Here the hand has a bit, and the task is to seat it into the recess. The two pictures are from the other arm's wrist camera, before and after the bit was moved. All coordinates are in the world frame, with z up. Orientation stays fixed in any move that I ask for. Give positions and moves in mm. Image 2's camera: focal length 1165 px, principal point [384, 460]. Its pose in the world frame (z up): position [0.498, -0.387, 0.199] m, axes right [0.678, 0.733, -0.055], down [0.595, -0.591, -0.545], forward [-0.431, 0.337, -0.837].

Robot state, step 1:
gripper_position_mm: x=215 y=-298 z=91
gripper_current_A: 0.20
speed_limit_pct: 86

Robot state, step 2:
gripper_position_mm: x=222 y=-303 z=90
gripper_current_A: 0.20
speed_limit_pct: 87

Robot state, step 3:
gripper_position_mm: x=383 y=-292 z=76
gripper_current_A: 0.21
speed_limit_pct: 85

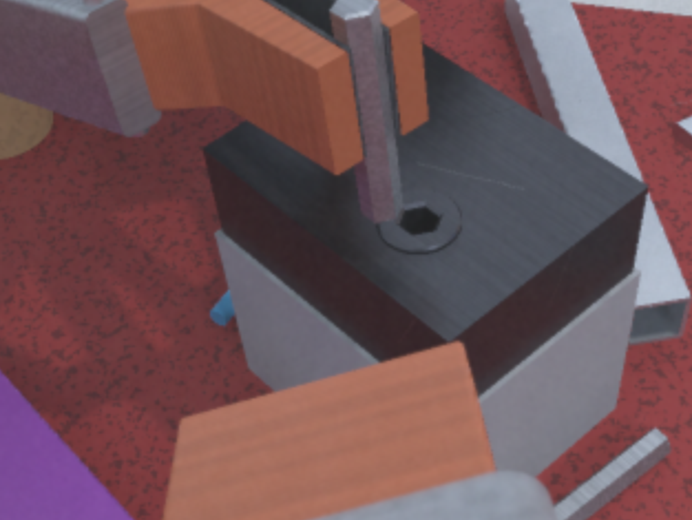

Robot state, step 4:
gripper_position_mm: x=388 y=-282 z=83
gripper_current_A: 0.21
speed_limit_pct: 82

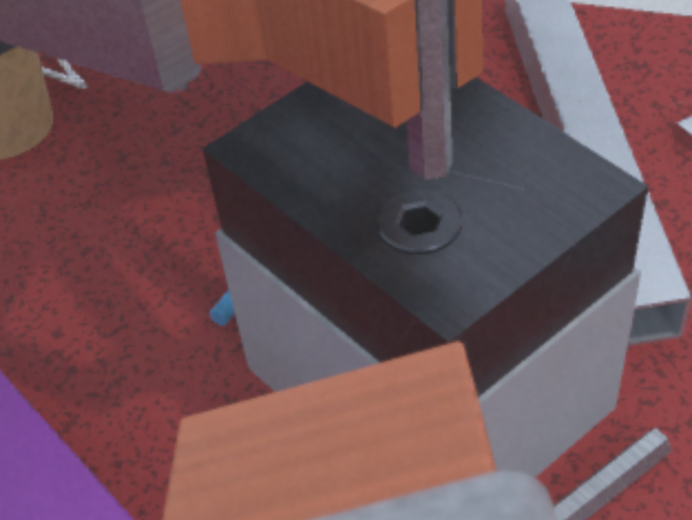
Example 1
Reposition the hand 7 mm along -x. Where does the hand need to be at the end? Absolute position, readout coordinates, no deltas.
x=381 y=-282 z=83

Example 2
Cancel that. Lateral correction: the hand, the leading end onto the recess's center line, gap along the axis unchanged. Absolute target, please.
x=384 y=-282 z=83
